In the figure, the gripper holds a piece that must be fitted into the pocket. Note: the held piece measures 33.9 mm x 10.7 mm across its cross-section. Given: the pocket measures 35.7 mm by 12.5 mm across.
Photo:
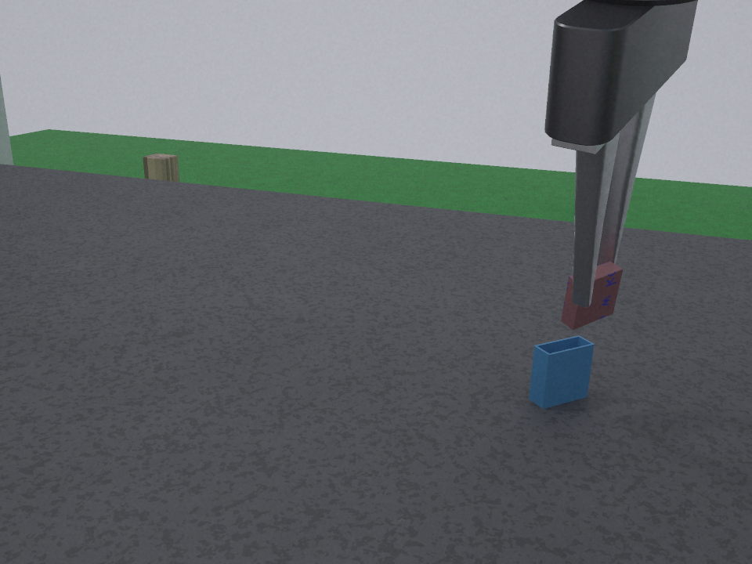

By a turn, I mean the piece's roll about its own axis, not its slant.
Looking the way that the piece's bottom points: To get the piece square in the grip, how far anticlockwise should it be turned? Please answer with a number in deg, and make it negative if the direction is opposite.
26
